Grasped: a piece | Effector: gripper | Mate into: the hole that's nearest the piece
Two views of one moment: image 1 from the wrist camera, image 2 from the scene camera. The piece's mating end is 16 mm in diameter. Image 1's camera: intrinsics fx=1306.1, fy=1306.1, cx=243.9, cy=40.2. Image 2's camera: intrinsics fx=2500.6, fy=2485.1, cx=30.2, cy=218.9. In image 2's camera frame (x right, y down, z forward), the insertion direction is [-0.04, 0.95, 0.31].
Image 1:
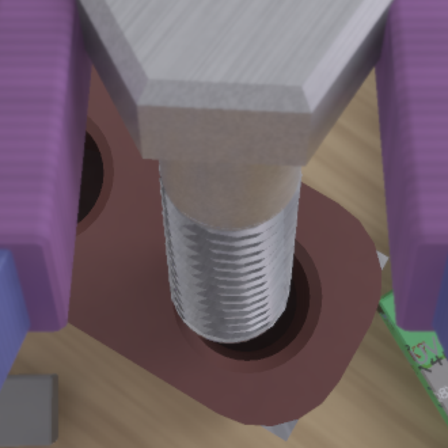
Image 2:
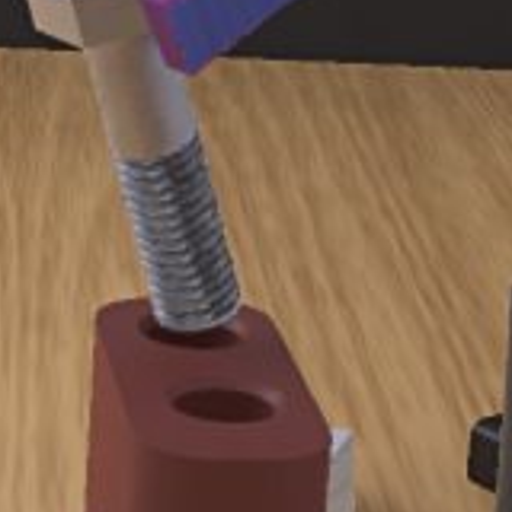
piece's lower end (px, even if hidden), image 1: [229, 288]
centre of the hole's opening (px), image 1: [247, 296]
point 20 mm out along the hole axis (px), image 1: [248, 294]
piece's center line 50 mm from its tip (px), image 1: [231, 103]
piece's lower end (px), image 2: [199, 309]
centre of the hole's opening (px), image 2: [193, 328]
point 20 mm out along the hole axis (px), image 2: [201, 223]
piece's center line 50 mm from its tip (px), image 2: [135, 65]
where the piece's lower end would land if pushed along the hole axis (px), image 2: [198, 333]
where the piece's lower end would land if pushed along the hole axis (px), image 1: [229, 289]
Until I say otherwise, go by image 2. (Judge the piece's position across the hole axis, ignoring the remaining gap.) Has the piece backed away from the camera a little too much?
No
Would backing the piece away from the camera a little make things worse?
No
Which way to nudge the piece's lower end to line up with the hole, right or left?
left
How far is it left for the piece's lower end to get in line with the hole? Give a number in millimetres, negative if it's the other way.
1
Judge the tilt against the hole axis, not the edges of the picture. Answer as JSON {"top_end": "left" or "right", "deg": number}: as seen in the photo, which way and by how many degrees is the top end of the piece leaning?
{"top_end": "left", "deg": 16}
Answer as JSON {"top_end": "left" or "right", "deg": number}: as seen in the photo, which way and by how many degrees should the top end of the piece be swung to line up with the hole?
{"top_end": "right", "deg": 16}
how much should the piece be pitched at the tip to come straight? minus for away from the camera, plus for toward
+13°
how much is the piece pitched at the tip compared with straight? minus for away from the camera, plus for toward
-13°
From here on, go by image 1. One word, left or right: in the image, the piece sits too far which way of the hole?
left
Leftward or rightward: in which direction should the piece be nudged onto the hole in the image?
Rightward
